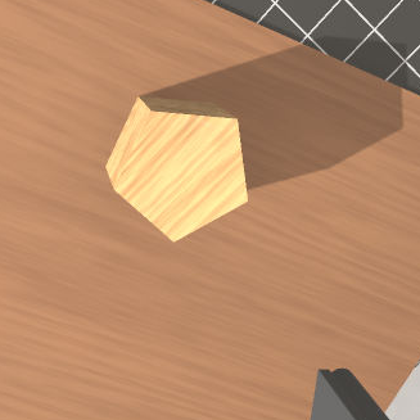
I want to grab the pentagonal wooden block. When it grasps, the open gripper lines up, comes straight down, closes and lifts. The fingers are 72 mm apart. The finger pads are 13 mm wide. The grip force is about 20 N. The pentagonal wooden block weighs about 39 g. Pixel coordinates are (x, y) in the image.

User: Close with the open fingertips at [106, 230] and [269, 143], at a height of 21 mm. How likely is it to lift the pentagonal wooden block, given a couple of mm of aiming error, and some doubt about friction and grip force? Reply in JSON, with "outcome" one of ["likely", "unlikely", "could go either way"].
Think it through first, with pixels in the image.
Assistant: Way in: clear.
The fingers overlap it by 17 mm from their tips.
Width at the pads: 42 mm
Once gripped, the pads press on it about 20° from head-on.
Weight: about 39 g
Center of mass: [176, 162], 11 mm horizontally from the middle of where it's gripped
The pads can hold that.
Answer: {"outcome": "likely"}
